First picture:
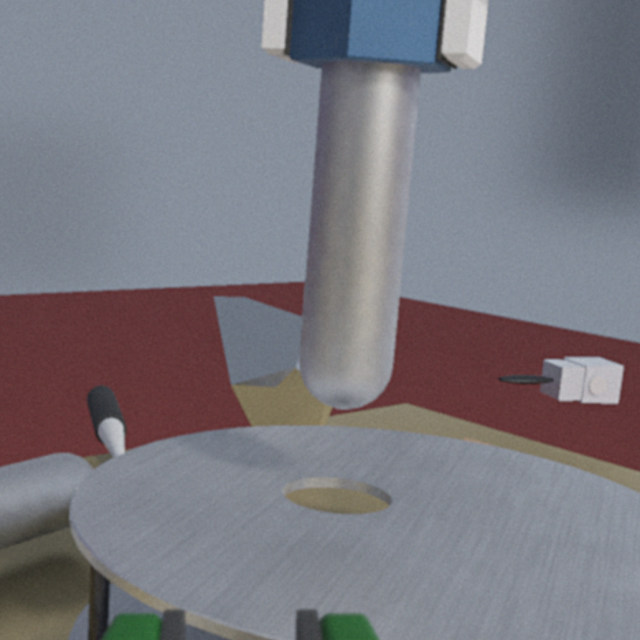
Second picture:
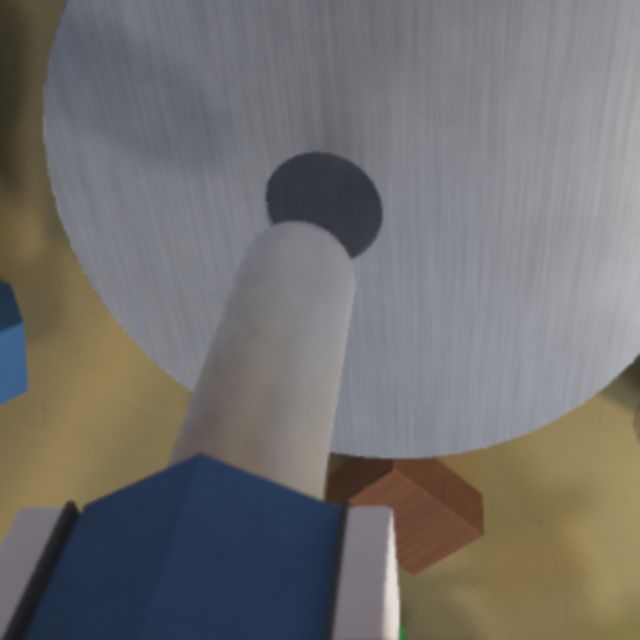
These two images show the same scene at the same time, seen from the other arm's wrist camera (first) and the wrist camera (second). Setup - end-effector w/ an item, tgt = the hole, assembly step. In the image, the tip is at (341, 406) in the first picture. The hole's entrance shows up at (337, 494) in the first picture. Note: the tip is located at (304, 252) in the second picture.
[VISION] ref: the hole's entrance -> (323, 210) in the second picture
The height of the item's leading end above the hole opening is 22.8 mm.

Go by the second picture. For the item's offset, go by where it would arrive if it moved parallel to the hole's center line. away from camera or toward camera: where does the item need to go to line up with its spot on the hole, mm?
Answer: away from camera, 1.3 mm

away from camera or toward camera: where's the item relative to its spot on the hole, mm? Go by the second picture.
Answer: toward camera, 1.3 mm

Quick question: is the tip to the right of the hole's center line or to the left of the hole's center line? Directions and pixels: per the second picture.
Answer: left

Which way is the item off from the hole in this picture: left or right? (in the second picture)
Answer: left
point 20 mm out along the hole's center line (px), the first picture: (343, 419)
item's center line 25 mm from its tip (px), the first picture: (350, 309)
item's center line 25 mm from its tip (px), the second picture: (288, 317)
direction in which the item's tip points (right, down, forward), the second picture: [0.00, -0.70, 0.72]
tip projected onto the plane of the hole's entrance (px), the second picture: (317, 203)
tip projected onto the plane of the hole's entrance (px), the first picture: (334, 492)

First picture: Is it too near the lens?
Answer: No
